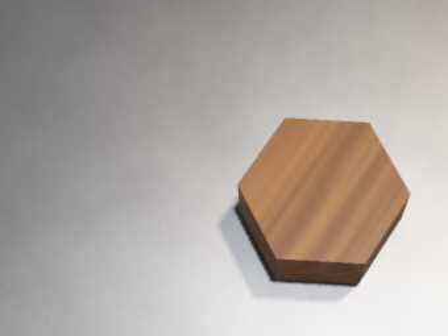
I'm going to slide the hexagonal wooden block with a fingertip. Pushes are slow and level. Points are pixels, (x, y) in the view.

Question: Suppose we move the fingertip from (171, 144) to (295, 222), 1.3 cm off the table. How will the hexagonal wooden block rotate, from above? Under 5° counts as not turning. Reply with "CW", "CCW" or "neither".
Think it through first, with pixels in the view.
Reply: In the view, it goes mostly right.
The center of mass is at (322, 201).
The push's line passes below the center of mass.
Pushing right, below the center of mass, turns it counterclockwise.
Answer: CCW
